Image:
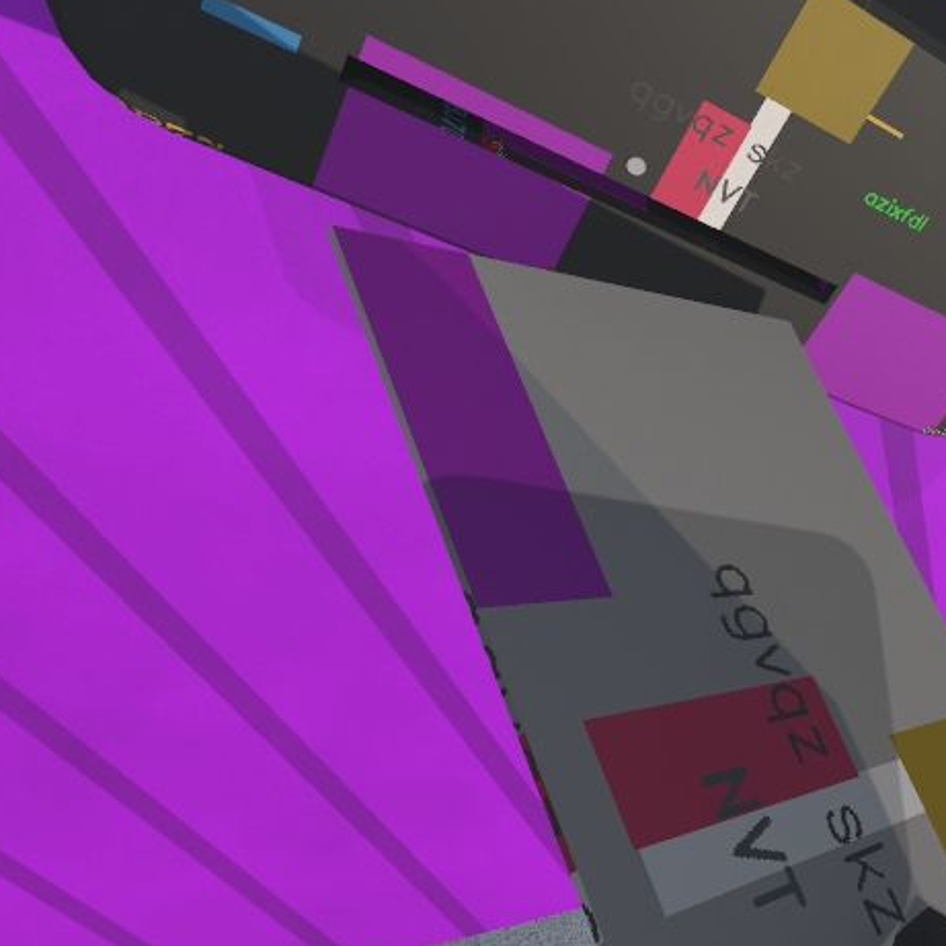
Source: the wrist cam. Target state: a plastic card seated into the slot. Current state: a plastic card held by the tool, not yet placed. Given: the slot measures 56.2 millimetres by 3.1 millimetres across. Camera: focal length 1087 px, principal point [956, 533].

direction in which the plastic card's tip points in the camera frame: [-0.45, -0.85, 0.28]
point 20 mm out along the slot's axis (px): [625, 298]
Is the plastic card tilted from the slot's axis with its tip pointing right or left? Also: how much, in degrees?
left, 18°
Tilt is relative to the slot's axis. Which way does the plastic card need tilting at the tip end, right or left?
Right
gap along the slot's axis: 17.0 mm
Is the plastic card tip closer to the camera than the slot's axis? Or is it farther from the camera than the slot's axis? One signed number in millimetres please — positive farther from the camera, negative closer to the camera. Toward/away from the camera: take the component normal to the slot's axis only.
+0.4
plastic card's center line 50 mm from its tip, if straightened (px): [619, 679]
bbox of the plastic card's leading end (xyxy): [343, 226, 780, 323]
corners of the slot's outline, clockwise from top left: [347, 53], [838, 286], [825, 305], [338, 81]
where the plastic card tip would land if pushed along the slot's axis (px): [601, 199]
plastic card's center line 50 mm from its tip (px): [809, 728]
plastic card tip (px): [604, 284]
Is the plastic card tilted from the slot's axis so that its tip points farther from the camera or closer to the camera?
closer
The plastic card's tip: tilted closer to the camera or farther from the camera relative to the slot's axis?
closer
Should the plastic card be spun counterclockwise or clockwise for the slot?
Counterclockwise
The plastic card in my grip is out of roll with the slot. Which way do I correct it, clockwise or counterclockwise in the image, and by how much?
Counterclockwise, by 6°.
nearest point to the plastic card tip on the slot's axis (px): [624, 281]
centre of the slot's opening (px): [619, 196]
